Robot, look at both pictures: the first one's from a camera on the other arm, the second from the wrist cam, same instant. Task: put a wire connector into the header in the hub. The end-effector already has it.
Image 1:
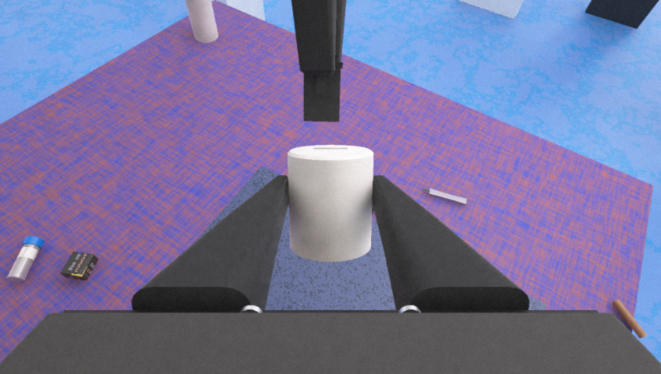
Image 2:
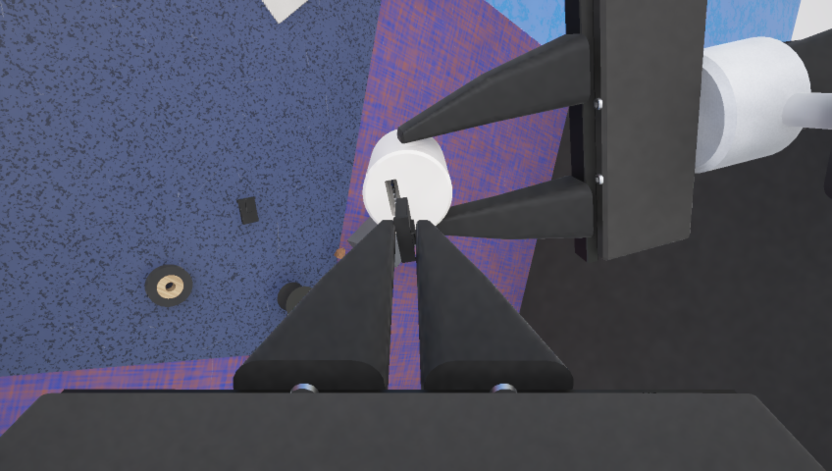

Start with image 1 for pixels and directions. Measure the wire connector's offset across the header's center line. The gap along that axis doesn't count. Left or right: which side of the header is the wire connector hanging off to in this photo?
left
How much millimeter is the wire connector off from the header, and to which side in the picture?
3.7 mm to the left
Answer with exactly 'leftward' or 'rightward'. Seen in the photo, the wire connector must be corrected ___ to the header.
rightward
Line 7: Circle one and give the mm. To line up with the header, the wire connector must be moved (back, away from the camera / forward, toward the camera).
Back, away from the camera, 3.7 mm
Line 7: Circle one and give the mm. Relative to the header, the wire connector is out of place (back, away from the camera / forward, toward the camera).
Forward, toward the camera, 3.7 mm
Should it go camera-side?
No.
